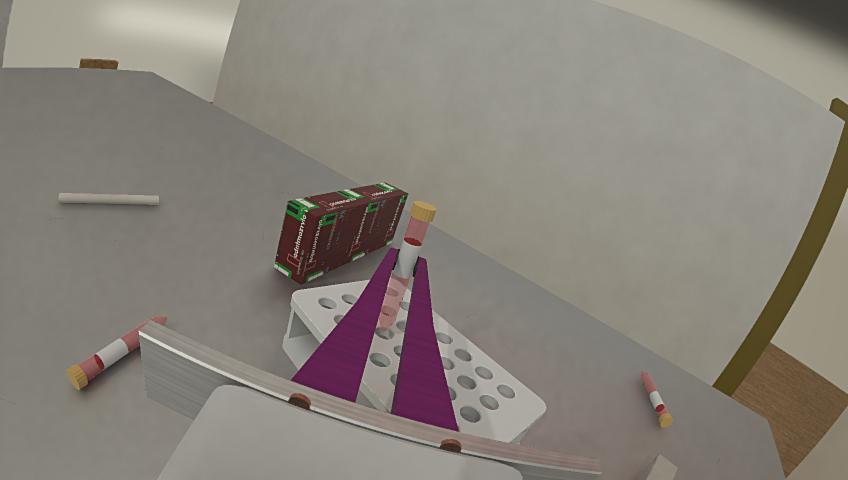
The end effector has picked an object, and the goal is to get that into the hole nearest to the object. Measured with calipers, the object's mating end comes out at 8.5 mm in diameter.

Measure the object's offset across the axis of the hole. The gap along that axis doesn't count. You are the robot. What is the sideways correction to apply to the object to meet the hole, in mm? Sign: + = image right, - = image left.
+1.0 mm
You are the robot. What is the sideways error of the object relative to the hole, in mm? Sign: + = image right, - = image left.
-1.0 mm
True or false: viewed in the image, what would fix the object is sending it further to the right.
True
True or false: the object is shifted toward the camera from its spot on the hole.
True
